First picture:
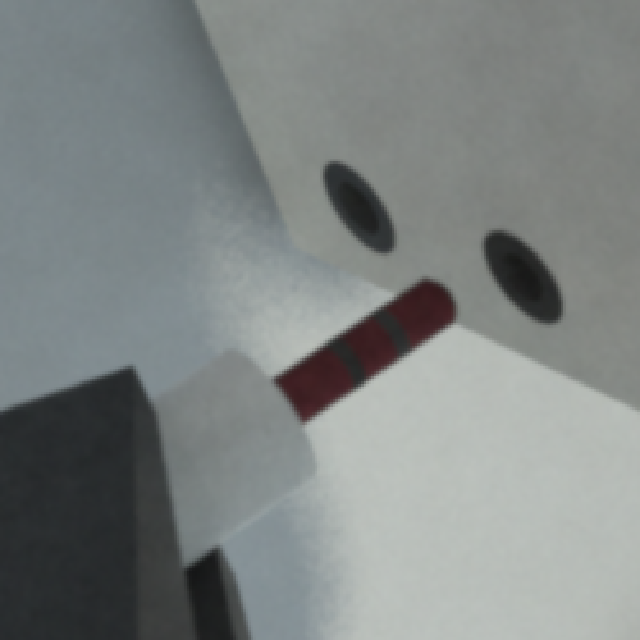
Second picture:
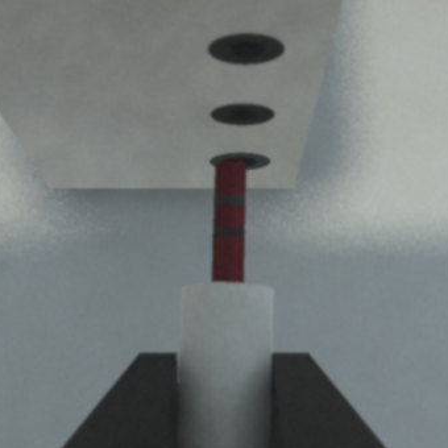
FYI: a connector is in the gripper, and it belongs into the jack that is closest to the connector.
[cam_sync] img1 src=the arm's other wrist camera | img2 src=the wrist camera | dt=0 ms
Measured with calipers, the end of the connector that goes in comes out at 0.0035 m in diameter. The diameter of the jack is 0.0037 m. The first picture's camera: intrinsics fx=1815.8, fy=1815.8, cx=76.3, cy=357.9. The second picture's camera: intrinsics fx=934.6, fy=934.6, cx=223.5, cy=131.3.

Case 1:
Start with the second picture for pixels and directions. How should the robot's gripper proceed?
Shift the connector 1.3 mm to the right and 1.4 mm nearer to the camera. Then push it straight in.
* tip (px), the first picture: (444, 297)
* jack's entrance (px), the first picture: (522, 277)
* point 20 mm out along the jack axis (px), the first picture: (279, 455)
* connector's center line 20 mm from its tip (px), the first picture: (189, 467)
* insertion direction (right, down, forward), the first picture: [0.80, -0.55, 0.23]
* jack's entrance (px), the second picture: (242, 114)
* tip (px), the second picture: (230, 161)
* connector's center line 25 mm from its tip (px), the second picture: (224, 397)
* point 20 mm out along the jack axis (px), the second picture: (243, 296)
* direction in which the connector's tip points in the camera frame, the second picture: [0.03, -0.95, 0.30]
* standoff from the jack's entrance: 5.0 mm
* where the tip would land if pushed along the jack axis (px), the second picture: (230, 118)
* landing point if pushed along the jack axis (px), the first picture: (502, 254)
